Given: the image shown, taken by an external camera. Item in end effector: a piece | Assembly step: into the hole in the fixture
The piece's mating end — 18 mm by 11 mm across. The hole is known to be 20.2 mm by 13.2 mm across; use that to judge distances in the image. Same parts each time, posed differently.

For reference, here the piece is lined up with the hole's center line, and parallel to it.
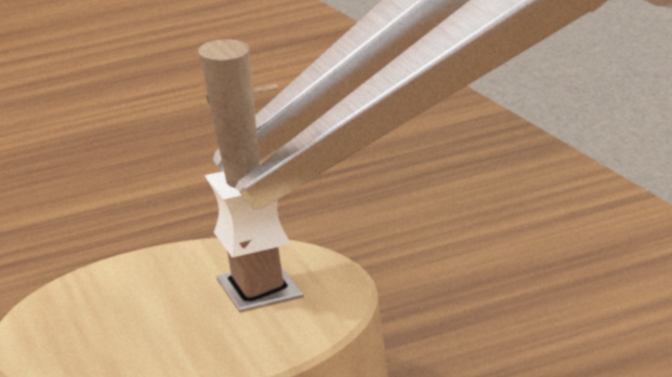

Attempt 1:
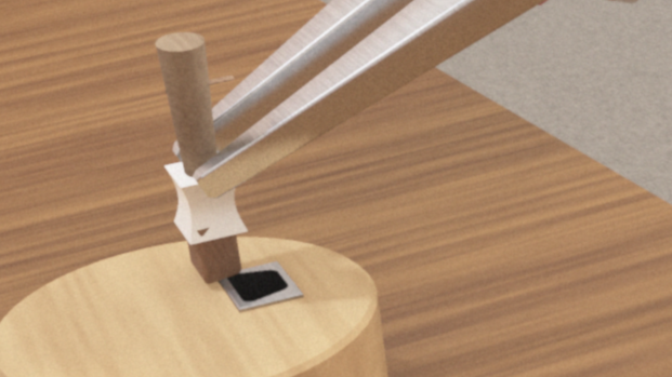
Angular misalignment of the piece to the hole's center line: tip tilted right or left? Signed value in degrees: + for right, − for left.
0
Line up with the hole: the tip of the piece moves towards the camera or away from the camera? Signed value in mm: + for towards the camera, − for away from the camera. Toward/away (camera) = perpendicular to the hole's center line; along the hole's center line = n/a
+13.5
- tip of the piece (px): (217, 269)
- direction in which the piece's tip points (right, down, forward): [0.11, 0.92, 0.37]
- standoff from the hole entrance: 0.2 mm

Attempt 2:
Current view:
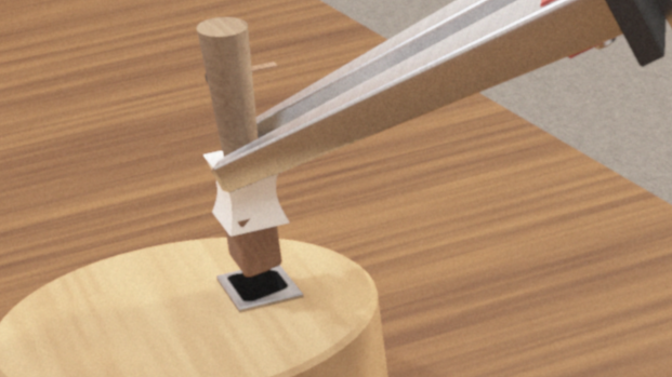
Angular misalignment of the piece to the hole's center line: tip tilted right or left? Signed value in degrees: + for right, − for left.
0
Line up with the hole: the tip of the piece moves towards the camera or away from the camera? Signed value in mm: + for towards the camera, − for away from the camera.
-0.8
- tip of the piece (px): (257, 261)
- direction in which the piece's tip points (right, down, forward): [0.10, 0.92, 0.37]
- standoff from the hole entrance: 6.6 mm

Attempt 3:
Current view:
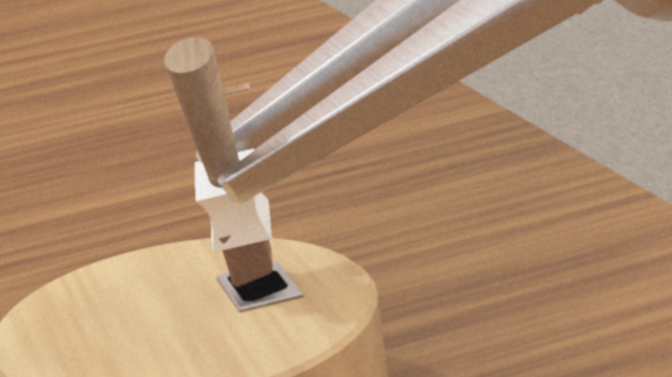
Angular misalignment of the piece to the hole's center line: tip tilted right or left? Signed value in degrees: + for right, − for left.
+7
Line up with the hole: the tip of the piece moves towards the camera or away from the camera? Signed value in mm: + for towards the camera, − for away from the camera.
+4.3
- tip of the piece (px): (252, 264)
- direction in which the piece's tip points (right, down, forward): [0.19, 0.82, 0.53]
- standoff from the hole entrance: 3.9 mm

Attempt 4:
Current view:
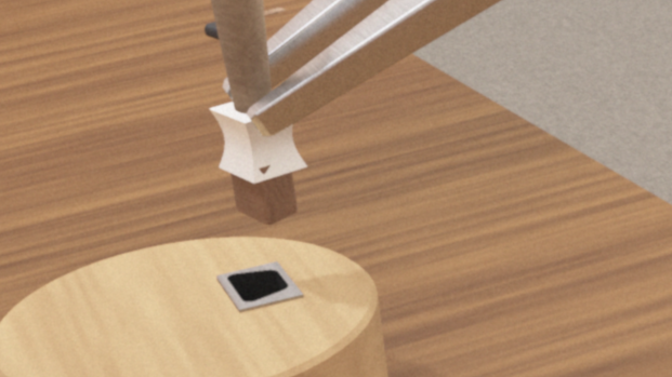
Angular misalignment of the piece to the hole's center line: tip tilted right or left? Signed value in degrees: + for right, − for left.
0
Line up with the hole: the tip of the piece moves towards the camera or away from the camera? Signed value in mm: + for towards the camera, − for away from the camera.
+1.3
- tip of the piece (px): (269, 212)
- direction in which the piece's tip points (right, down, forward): [0.11, 0.93, 0.34]
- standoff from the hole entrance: 18.8 mm

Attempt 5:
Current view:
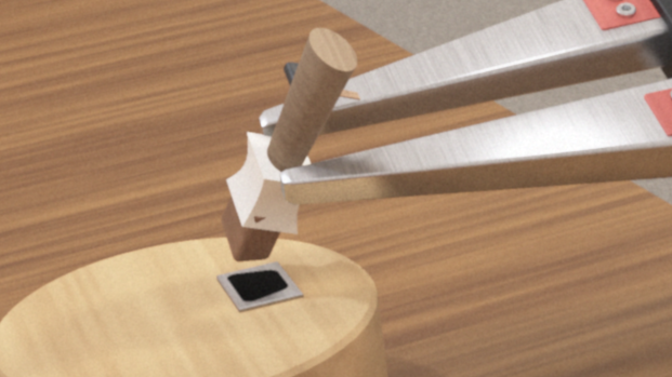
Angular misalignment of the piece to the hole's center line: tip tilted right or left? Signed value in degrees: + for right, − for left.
-27
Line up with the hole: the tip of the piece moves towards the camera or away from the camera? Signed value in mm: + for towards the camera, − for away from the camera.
+9.8
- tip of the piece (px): (245, 242)
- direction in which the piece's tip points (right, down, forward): [-0.39, 0.76, 0.52]
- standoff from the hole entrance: 8.0 mm

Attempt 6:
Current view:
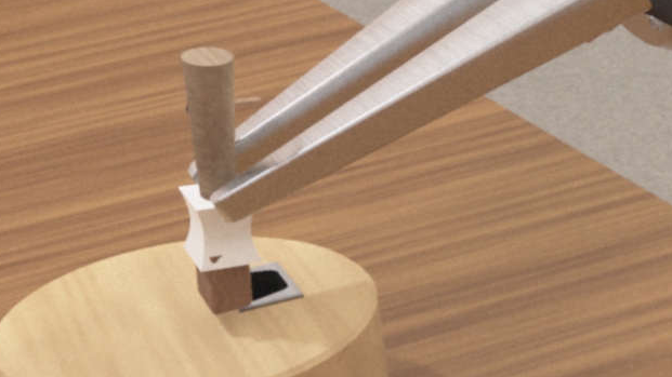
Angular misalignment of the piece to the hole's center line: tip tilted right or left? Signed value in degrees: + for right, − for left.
-4
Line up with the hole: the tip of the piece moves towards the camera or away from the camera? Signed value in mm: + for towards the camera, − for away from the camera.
-15.3
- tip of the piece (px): (226, 300)
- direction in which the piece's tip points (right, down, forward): [0.03, 0.94, 0.34]
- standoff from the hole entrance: 3.6 mm

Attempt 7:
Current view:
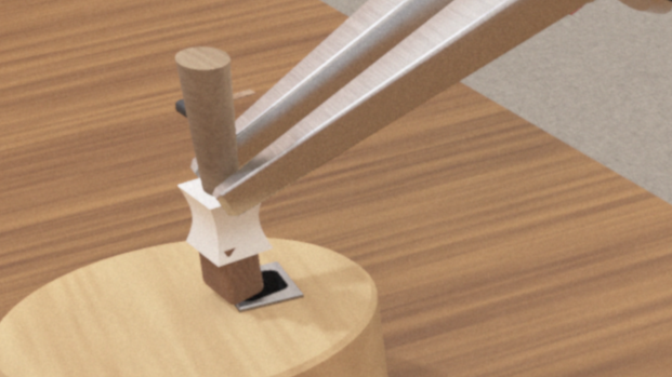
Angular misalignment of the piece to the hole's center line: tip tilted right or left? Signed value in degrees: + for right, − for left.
-1
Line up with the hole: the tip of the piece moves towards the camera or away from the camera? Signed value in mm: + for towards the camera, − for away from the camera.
-3.0
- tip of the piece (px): (235, 287)
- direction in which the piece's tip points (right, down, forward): [0.08, 0.90, 0.42]
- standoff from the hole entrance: 1.2 mm
